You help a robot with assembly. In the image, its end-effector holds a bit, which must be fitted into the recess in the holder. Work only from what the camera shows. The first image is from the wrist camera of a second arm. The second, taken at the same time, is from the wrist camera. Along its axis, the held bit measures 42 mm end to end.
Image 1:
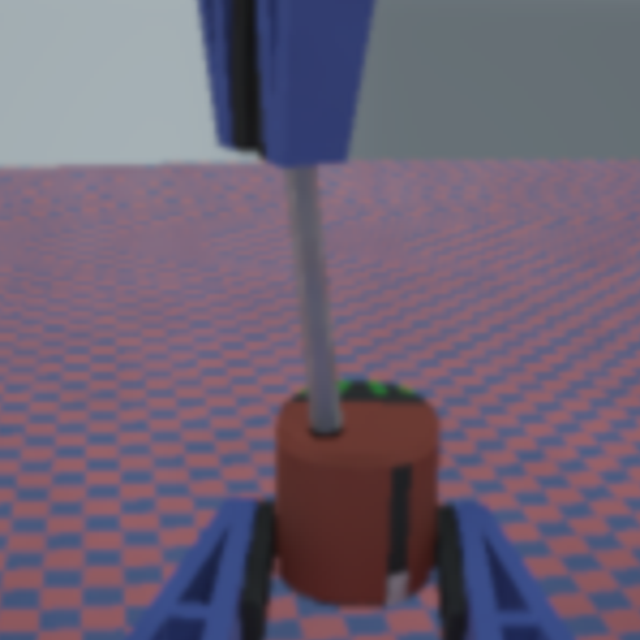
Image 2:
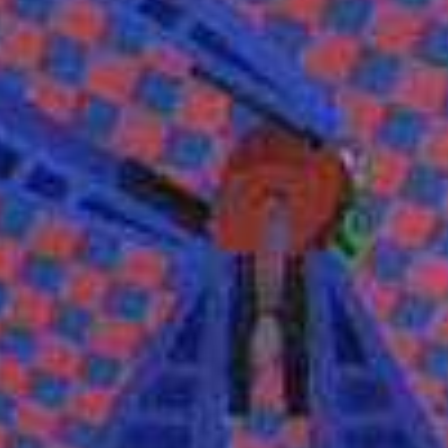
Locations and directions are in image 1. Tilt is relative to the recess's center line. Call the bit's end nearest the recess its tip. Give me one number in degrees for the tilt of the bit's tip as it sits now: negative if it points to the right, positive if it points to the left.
-5.8°
